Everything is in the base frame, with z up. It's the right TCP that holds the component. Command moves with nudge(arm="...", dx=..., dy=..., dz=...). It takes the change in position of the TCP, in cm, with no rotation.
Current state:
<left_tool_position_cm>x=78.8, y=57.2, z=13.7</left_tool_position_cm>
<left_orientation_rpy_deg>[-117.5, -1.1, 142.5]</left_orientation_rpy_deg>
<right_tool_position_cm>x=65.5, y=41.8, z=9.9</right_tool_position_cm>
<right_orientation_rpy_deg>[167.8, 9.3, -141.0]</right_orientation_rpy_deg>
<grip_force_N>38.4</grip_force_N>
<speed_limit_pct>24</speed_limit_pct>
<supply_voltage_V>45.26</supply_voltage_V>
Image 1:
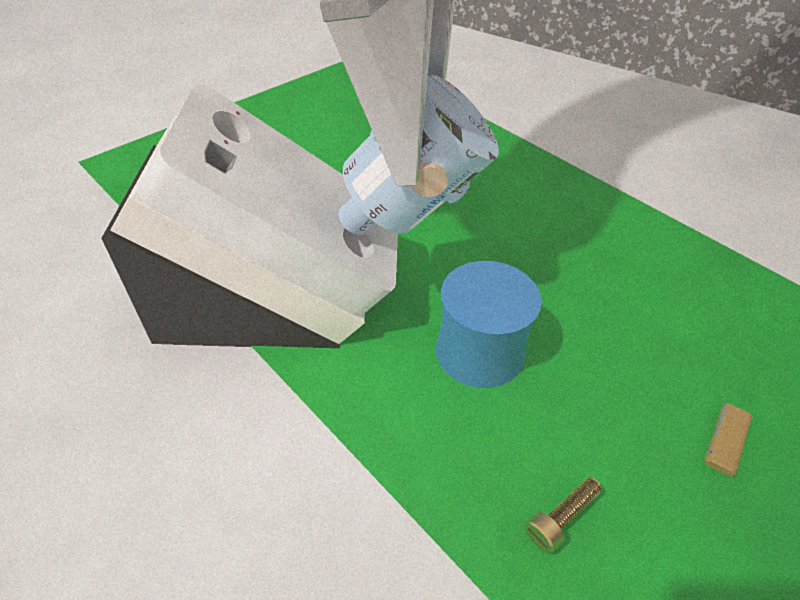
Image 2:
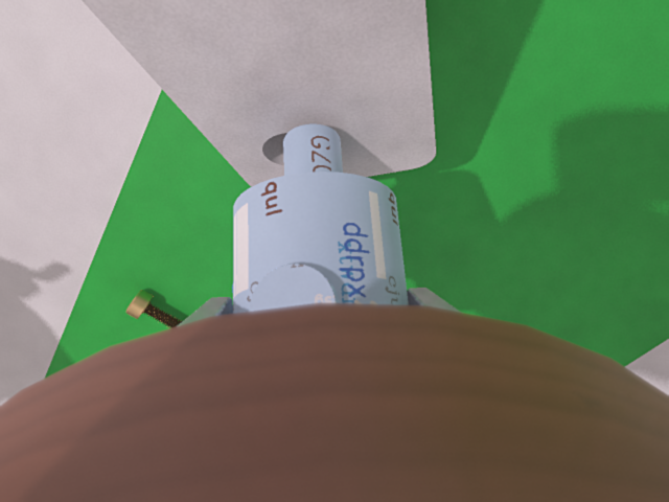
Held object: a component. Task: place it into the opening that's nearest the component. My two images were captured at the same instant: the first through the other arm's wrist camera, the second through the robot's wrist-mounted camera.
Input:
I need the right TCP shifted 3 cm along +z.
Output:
nudge(arm="right", dx=0.0, dy=0.0, dz=3.0)
